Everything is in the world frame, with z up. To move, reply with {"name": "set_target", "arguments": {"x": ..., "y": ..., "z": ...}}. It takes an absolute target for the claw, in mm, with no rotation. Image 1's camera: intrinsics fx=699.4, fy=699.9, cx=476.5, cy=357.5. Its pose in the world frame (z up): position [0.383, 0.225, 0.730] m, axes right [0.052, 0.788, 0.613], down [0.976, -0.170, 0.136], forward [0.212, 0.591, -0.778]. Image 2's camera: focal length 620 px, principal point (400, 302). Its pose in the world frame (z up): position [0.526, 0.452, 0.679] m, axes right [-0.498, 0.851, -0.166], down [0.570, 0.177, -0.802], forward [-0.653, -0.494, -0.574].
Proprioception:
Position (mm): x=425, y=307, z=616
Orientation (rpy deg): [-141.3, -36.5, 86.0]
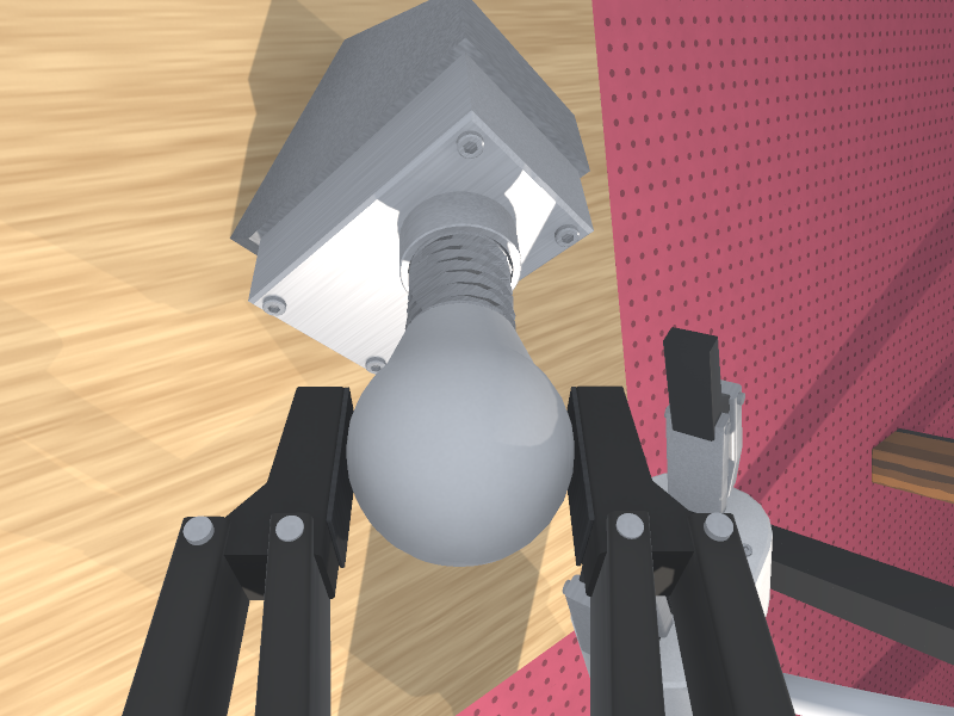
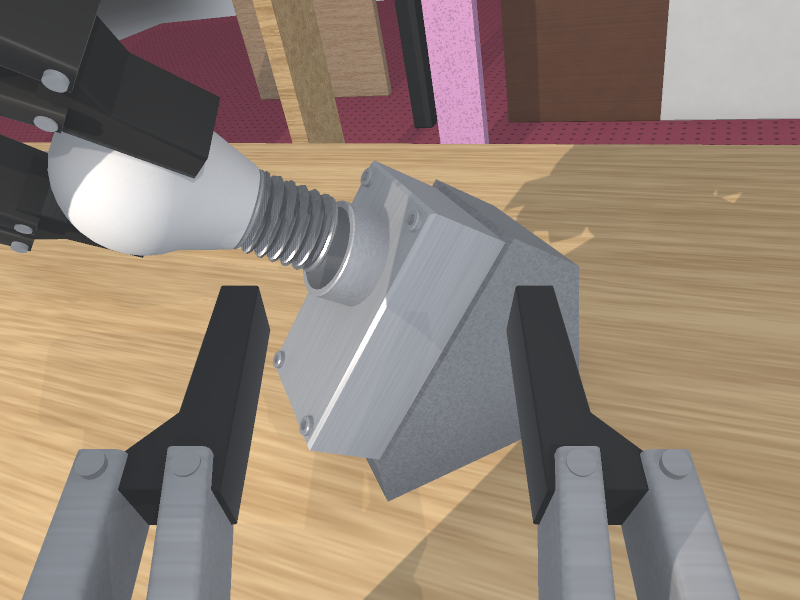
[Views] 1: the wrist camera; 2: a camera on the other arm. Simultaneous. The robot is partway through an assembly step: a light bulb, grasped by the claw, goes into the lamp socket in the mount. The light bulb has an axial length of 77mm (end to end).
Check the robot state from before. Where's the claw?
x=425, y=307, z=616

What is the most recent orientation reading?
[-141.3, -36.5, 86.0]

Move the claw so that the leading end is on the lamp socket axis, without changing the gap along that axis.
{"name": "set_target", "arguments": {"x": 428, "y": 308, "z": 614}}
